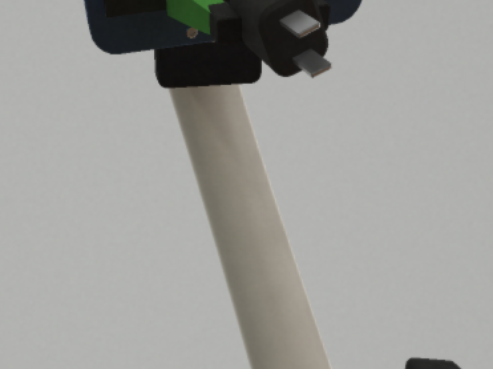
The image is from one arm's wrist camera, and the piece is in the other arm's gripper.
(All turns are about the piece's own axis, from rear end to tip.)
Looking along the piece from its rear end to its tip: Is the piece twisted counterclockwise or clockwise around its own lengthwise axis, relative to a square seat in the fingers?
Clockwise

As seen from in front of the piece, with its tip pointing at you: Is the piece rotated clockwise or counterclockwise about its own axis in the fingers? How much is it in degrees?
21 degrees counterclockwise

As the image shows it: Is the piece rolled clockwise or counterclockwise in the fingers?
Counterclockwise
